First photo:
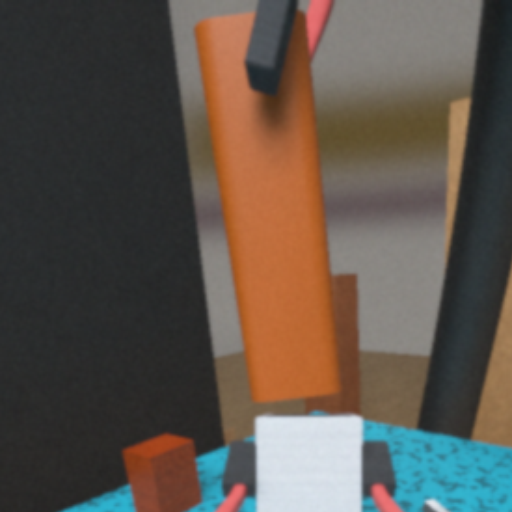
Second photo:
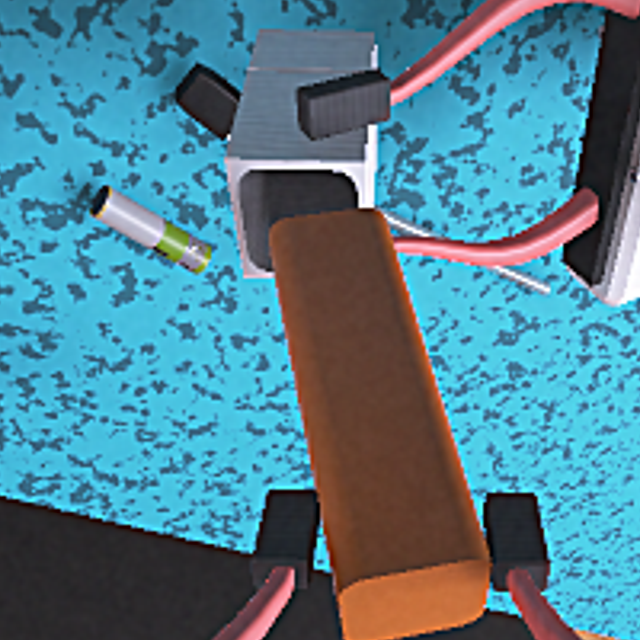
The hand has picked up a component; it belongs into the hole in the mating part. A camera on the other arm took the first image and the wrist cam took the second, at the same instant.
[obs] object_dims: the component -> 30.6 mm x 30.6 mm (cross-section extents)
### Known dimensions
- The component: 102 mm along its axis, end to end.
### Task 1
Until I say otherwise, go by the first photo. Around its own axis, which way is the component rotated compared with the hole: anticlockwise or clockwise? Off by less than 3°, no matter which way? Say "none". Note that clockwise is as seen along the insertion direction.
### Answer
none

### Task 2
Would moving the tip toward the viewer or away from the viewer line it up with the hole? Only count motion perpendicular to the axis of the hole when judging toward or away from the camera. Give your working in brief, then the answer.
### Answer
The first photo: tip at (296, 388), hole at (309, 415)
The second photo: tip at (330, 260), hole at (301, 224)
Let g be the gap along the axis, d the offset away from the first photo's camera, and s the offset to the right in the first photo
s ≈ -4.4 mm
In the first photo it looks 9.5 mm out along the axis: 1.0 g + 0.03 d = 9.5
In the second photo it looks 9.0 mm across the axis (right is positive): -0.98 d - 0.22 s = 9.0
Solving: g = 9.7 mm, d = -8.2 mm
Final answer: Away

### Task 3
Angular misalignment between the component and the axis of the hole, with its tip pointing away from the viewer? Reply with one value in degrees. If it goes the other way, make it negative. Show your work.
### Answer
If it were straight, the component would be seen about 91° from end-on
It's seen about 79° from end-on
Its tail end leans 91 - 79 = 12° toward the viewer, so its tip points away from the viewer
Final answer: 12

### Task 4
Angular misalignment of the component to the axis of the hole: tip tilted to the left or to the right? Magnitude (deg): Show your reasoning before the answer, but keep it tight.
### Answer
Tip at (296, 388)
50 mm back along its center line: (277, 236)
If it were straight, that would be at (296, 242)
The difference has a component of 17.7 px to the left
At about 3.01 px/mm, that's 17.7 / 3.01 = 5.9 mm
Its tail end leans asin(5.9 / 50) = 7° that way, so its tip points to the right
Final answer: 7° right

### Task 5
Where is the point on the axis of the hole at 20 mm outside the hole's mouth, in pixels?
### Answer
(309, 361)

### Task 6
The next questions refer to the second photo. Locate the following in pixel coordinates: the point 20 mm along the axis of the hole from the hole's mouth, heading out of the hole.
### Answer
(294, 269)

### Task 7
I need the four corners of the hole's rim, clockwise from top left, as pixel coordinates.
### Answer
(234, 168), (357, 170), (360, 273), (250, 271)

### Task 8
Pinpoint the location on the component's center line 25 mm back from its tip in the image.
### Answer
(347, 329)

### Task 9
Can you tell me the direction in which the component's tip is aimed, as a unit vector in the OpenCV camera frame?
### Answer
[-0.22, -0.83, 0.51]

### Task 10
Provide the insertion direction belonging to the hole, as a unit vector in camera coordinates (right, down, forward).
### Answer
[0.00, -0.78, 0.62]

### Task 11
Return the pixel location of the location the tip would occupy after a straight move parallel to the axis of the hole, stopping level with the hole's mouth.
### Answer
(332, 238)

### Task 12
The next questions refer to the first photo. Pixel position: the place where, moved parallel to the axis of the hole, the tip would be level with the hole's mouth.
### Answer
(296, 416)

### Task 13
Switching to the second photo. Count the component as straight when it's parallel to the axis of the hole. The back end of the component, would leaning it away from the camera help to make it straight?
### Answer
No
